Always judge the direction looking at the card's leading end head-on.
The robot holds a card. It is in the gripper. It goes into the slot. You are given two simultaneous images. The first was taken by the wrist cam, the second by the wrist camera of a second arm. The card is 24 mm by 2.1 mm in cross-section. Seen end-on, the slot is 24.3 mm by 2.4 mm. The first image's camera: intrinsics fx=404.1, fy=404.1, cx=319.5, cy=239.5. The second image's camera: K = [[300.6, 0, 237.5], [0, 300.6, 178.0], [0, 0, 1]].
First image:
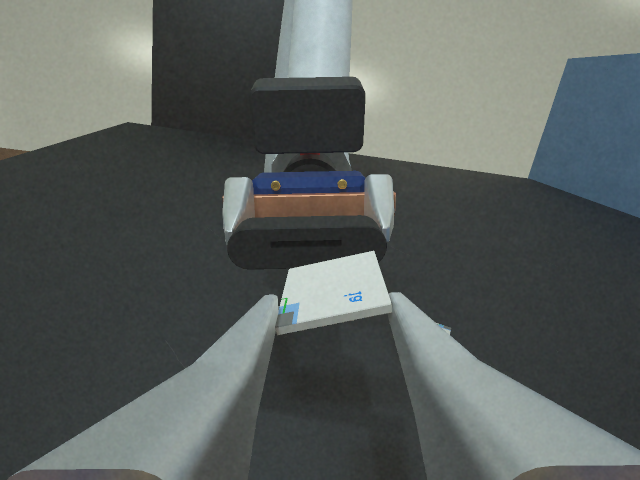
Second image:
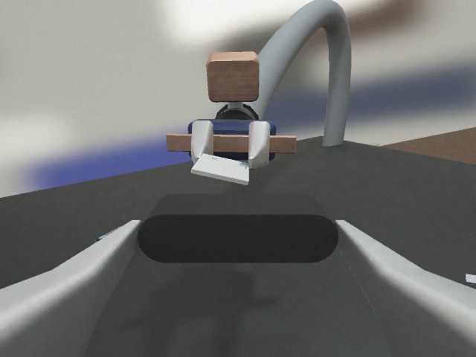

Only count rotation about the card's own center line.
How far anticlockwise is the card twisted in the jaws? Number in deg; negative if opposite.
-11.6
